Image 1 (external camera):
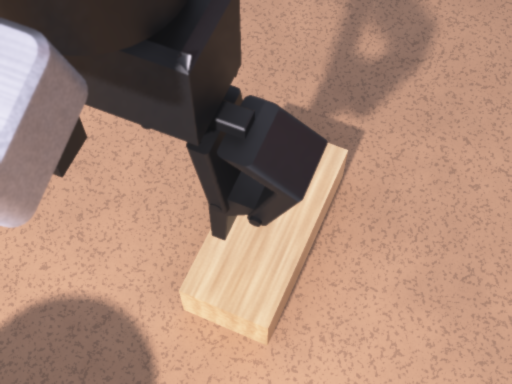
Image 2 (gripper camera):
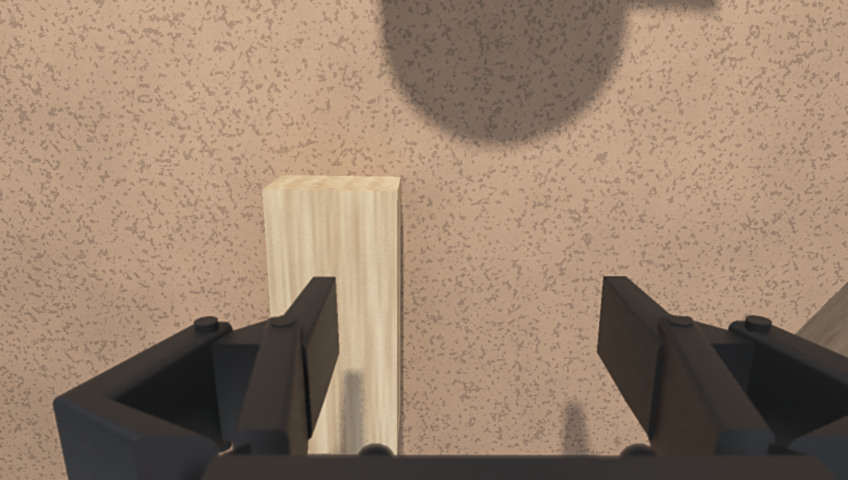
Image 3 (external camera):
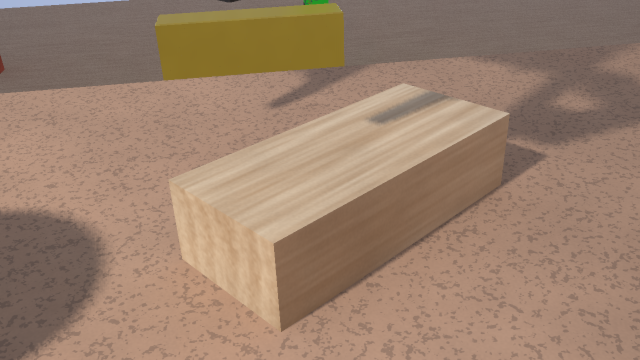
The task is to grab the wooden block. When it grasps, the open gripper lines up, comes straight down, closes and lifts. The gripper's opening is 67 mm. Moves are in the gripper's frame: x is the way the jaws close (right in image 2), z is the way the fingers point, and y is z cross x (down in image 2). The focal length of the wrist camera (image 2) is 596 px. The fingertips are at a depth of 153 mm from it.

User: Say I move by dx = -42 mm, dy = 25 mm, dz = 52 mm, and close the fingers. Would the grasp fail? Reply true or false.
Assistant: false
